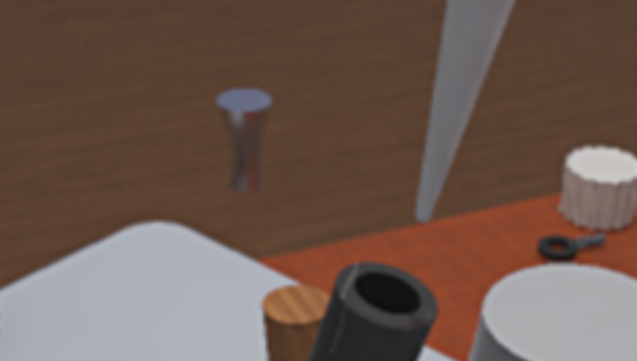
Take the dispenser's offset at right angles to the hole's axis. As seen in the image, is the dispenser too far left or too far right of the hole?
Too far right
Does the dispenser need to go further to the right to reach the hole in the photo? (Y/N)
N
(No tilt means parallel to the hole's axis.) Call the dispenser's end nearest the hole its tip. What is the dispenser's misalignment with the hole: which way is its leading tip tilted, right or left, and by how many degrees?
Right, 5 degrees
